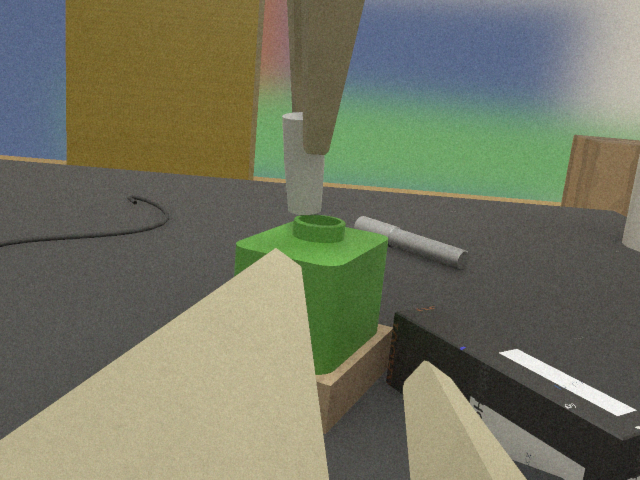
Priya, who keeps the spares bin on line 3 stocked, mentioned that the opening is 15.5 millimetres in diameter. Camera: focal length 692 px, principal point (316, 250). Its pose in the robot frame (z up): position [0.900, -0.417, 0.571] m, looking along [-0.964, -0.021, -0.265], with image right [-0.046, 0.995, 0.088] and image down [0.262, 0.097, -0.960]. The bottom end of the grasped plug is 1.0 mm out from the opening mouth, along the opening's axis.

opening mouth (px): (319, 220)
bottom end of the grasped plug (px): (304, 209)
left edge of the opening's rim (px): (298, 218)
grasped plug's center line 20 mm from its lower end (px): (304, 158)
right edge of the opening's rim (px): (340, 222)
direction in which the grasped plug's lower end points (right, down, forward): [0.00, 0.93, 0.36]
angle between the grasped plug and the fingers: 8°
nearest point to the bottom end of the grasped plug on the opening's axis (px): (320, 217)
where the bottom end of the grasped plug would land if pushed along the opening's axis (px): (304, 212)

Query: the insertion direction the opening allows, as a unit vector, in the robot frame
[0.00, 0.00, -1.00]

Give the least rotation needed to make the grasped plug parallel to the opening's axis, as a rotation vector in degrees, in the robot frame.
[-5, -6, 0]

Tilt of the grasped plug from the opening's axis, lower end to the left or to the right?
right

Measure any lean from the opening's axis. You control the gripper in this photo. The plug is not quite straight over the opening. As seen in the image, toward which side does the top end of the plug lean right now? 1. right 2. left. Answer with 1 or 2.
2

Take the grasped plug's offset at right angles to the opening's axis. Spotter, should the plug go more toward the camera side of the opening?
Yes

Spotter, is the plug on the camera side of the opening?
No

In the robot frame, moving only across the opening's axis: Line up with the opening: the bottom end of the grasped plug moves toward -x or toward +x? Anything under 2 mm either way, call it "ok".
+x

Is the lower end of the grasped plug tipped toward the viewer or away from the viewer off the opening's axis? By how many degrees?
away, 6°

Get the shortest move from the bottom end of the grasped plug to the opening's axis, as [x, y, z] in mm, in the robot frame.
[10.7, 6.3, 0.0]
